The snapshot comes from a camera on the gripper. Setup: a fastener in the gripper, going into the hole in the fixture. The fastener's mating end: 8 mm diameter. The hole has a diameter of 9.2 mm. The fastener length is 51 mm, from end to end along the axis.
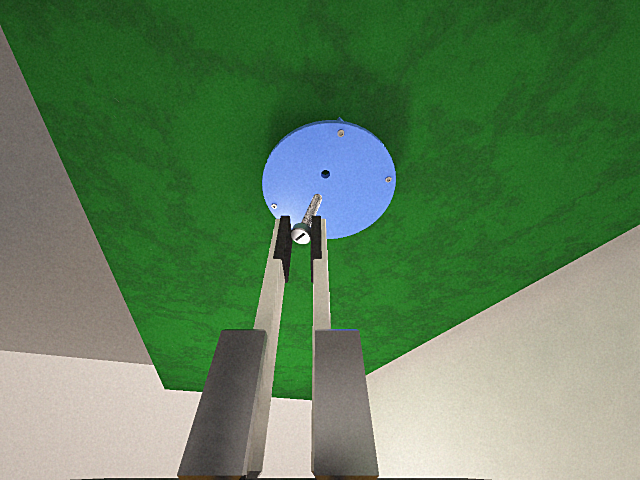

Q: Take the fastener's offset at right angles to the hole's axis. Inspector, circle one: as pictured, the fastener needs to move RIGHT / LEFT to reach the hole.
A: Right
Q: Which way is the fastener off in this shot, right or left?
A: It's off to the left.
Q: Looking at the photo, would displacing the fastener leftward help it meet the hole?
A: No
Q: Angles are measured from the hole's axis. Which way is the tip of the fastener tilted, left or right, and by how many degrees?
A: Right, 14 degrees
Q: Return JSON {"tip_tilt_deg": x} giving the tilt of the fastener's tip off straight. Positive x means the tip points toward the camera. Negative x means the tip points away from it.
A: {"tip_tilt_deg": -2}
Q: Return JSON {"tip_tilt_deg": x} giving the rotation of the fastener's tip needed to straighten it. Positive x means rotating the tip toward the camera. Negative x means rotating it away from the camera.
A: {"tip_tilt_deg": 2}
